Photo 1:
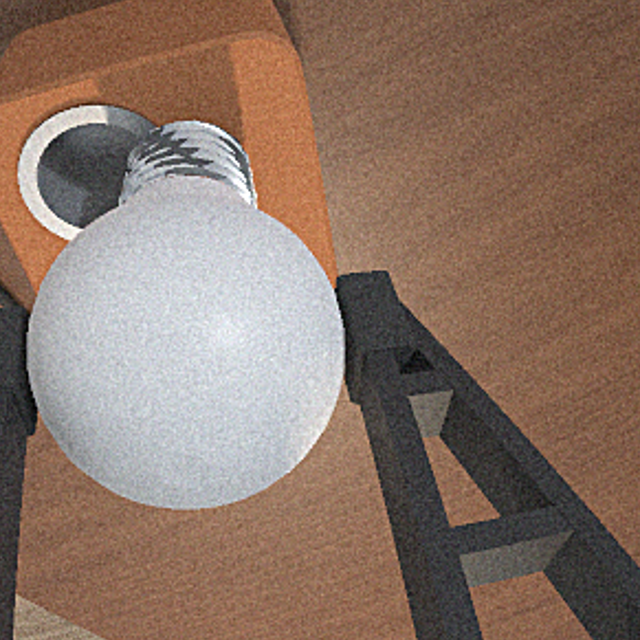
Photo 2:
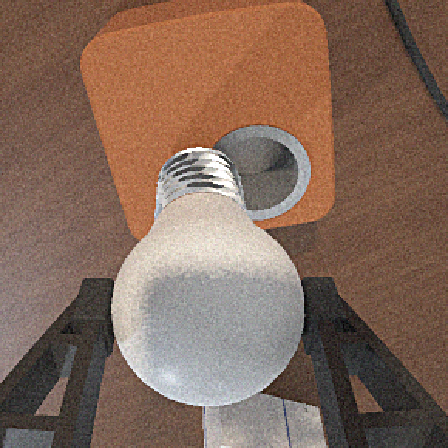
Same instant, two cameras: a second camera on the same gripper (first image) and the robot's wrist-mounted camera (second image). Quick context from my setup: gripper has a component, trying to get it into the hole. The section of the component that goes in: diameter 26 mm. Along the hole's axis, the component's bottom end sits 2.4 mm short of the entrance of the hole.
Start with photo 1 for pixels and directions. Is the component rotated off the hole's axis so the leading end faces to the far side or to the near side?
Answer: Far side
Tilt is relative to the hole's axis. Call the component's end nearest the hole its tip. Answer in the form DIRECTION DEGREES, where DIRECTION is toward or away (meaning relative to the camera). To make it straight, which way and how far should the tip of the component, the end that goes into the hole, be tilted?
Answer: toward 4
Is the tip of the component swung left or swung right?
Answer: It's swung right.
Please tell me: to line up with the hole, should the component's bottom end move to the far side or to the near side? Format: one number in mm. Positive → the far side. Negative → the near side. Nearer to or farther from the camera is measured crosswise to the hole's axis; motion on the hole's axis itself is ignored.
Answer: 3.4
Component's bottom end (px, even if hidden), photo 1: (188, 175)
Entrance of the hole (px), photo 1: (98, 180)
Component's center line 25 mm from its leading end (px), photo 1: (187, 240)
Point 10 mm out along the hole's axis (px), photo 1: (95, 206)
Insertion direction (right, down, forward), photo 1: [-0.04, -0.63, 0.78]
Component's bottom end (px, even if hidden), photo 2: (198, 180)
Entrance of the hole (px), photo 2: (257, 175)
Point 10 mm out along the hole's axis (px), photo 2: (261, 190)
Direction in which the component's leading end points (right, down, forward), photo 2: [-0.07, -0.71, 0.70]
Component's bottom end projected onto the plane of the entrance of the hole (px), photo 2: (198, 177)
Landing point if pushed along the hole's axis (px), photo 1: (188, 169)
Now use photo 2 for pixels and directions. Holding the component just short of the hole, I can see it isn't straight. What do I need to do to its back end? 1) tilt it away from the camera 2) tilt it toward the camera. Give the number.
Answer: 2
